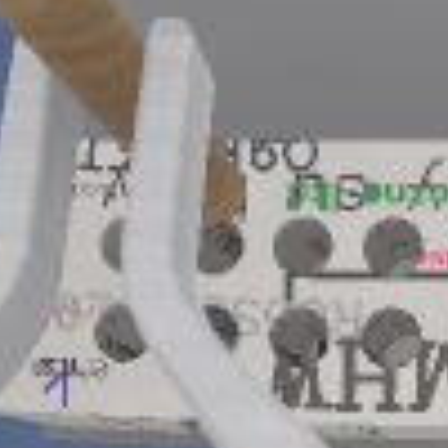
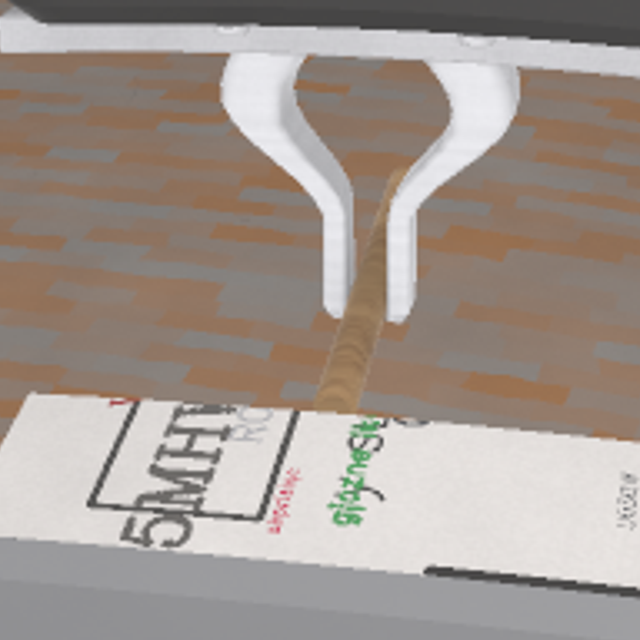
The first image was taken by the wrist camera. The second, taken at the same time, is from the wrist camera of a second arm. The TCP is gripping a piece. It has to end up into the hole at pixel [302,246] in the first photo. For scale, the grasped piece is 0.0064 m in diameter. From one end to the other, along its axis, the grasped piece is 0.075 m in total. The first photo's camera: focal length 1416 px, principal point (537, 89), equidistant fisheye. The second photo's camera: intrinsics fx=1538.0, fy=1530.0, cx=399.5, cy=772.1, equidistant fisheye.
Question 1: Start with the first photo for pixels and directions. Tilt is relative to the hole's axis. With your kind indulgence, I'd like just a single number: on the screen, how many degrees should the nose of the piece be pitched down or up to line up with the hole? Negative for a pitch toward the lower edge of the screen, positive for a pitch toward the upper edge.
+3°

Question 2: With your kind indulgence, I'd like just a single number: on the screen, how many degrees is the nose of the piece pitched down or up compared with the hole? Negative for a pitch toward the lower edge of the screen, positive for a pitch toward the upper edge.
-3°
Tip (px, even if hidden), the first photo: (215, 195)
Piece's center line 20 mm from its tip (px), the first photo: (159, 129)
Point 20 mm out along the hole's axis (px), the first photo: (269, 208)
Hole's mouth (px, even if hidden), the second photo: (328, 530)
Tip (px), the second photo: (334, 409)
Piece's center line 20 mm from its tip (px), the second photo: (357, 335)
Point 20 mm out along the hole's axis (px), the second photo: (356, 436)
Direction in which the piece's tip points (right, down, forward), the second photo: [-0.14, 0.74, -0.66]
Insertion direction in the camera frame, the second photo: [-0.16, 0.77, -0.62]
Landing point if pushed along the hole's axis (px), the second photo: (297, 527)
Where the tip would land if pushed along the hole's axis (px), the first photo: (265, 246)
